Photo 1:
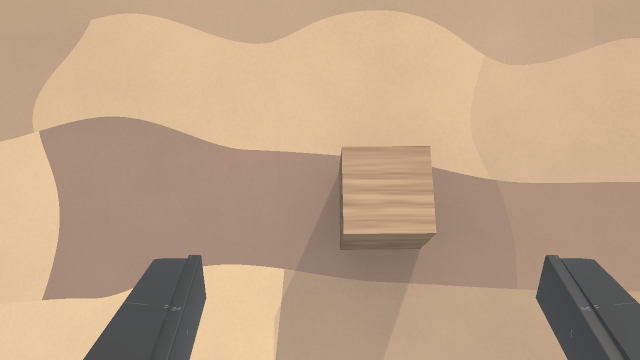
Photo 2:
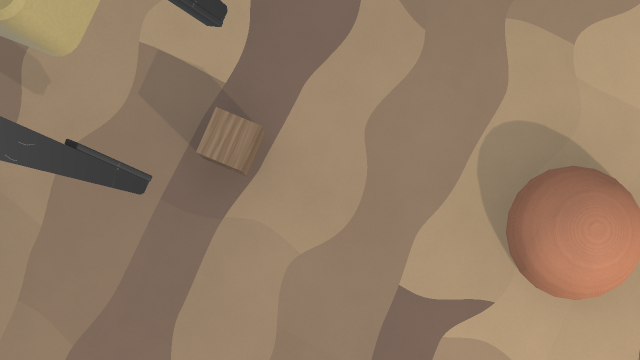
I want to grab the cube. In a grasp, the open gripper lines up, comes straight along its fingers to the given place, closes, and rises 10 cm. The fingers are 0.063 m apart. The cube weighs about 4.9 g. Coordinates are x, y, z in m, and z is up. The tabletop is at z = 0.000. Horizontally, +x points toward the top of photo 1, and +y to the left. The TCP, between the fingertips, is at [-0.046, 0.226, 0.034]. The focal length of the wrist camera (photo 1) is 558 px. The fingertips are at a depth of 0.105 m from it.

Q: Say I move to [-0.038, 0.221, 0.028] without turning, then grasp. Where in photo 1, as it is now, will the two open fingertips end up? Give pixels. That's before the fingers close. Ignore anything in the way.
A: [236, 241] and [548, 241]

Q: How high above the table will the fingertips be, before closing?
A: 0.028 m

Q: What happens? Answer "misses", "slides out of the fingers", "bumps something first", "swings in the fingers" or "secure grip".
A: misses

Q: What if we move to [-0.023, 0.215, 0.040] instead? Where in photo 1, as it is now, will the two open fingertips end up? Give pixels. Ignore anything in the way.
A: [267, 148] and [600, 148]

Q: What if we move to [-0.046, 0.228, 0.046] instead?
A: [179, 266] and [556, 266]

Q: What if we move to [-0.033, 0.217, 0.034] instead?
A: [258, 211] and [582, 211]
